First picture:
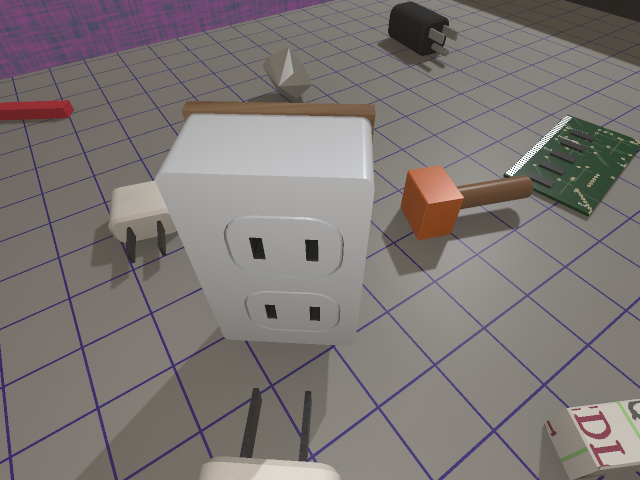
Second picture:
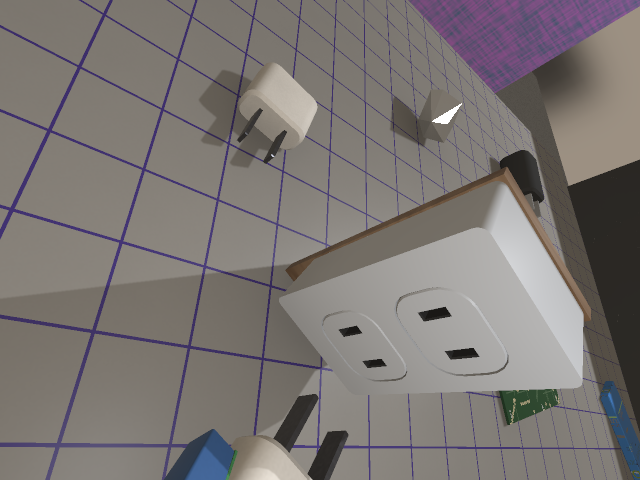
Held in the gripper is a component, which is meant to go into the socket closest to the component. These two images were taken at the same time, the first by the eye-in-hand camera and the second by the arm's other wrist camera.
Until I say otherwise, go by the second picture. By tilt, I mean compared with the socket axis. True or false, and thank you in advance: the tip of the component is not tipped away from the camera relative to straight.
False

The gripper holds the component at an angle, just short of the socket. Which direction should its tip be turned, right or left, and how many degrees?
Right, 3 degrees

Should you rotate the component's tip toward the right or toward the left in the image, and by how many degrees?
Toward the right, 3°

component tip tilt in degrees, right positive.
-3
